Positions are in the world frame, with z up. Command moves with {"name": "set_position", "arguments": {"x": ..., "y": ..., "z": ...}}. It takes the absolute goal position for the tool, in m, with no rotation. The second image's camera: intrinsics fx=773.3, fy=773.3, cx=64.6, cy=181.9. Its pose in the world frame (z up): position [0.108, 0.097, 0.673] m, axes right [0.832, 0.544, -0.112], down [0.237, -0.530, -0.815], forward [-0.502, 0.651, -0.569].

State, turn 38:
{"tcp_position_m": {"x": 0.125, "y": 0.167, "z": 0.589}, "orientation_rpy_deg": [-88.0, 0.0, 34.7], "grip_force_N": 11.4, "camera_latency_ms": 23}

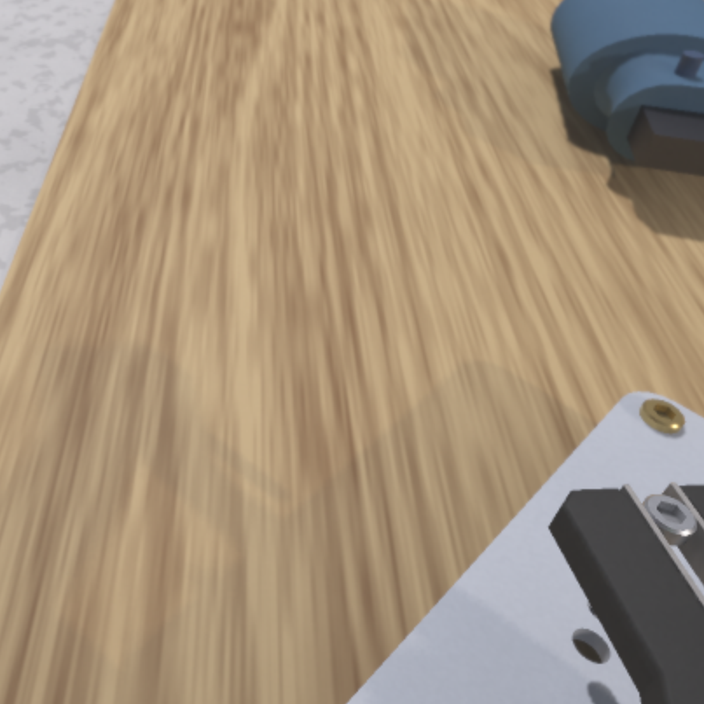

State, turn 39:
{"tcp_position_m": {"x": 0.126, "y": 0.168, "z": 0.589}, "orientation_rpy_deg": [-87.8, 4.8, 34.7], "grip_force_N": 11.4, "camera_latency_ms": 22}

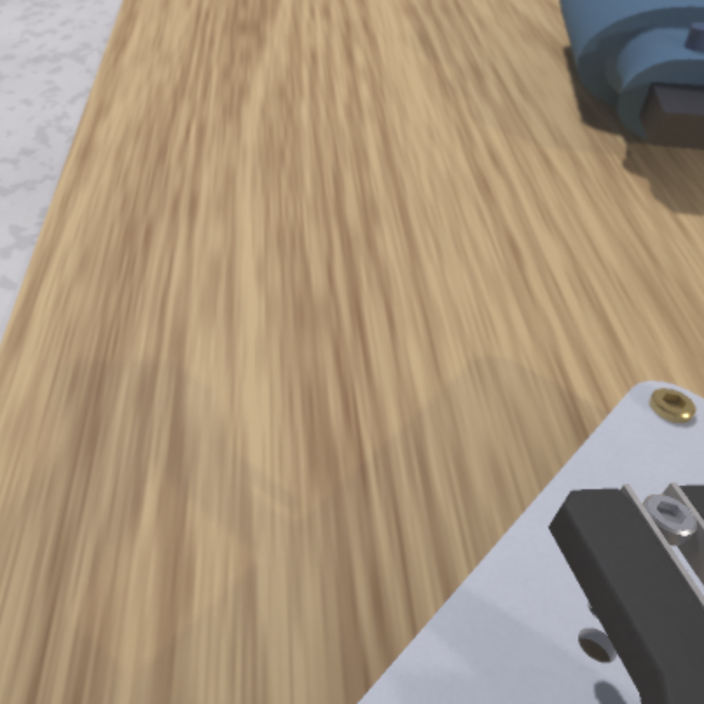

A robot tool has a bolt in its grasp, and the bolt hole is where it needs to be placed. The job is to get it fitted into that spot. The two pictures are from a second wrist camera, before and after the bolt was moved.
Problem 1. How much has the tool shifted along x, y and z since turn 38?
{"x": 0.001, "y": 0.001, "z": 0.000}
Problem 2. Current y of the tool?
0.168 m
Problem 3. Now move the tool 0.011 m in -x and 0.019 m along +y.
{"name": "set_position", "arguments": {"x": 0.115, "y": 0.187, "z": 0.589}}
